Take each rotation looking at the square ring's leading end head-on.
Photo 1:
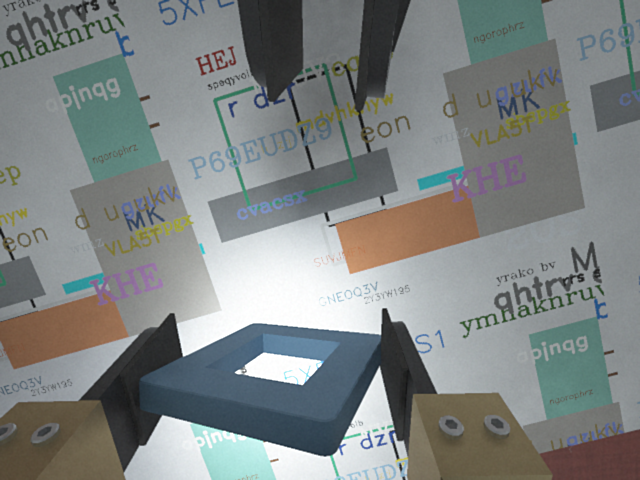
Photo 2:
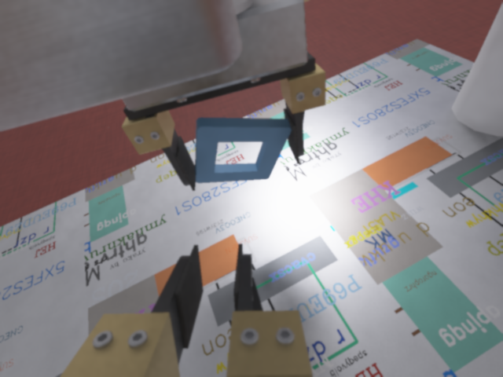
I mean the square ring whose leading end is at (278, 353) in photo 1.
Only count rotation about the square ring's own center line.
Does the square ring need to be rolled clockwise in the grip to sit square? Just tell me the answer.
No
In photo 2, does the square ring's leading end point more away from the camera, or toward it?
Toward
